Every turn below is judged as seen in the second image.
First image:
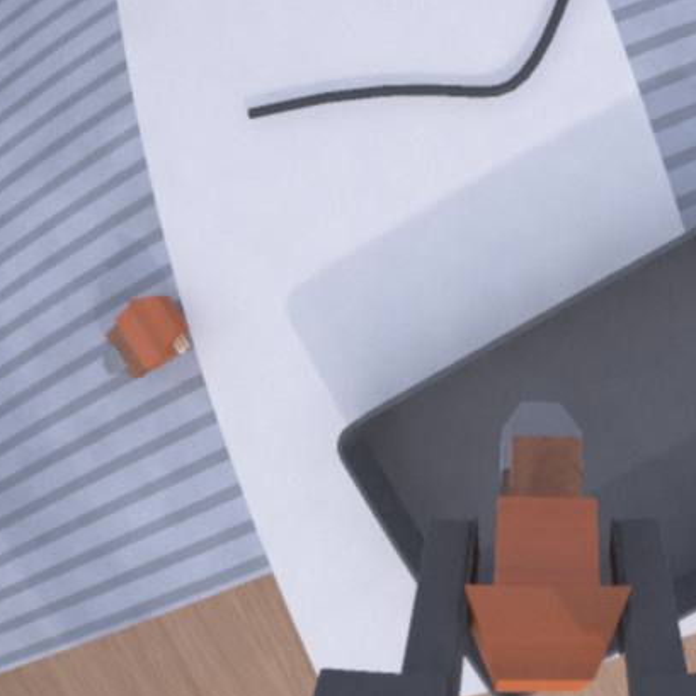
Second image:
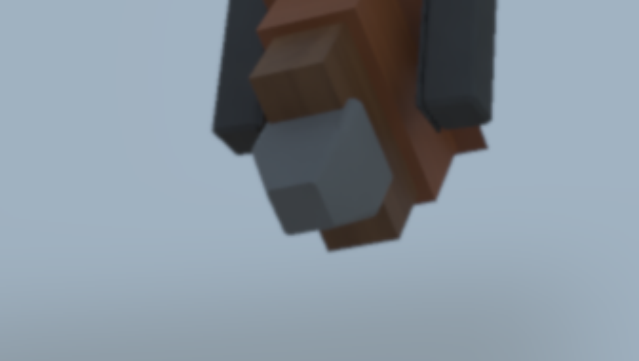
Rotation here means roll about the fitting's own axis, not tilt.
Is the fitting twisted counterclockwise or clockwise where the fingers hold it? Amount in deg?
Counterclockwise, 4 deg
